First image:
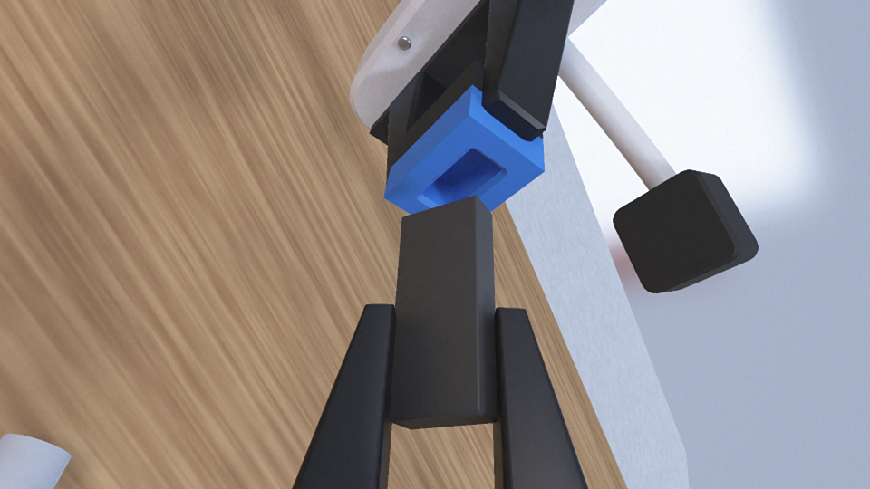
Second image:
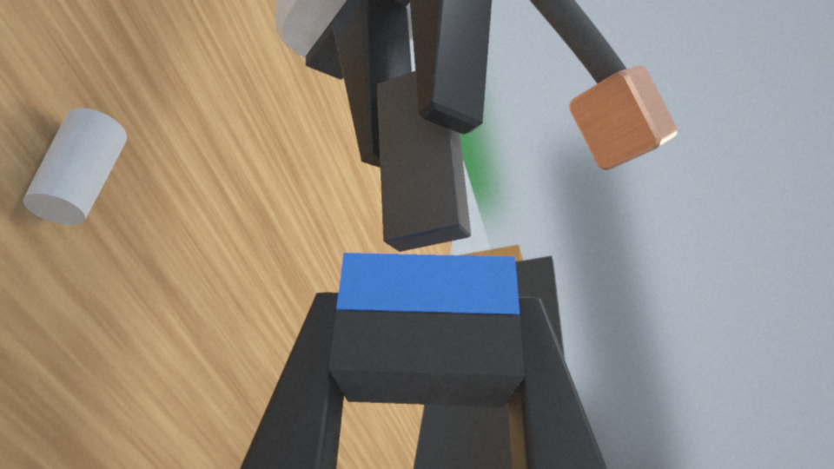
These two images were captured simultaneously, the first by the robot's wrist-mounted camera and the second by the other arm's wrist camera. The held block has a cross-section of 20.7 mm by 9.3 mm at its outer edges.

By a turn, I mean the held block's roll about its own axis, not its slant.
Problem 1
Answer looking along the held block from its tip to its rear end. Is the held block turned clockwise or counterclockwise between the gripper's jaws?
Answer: Clockwise
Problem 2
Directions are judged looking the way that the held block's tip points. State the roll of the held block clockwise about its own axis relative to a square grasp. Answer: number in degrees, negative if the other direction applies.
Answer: -29
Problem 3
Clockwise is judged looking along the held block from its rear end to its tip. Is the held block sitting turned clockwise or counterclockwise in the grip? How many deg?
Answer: 29° counterclockwise
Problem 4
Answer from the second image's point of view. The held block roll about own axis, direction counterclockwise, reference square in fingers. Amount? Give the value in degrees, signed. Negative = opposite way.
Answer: -29
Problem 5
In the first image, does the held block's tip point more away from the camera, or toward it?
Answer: Away
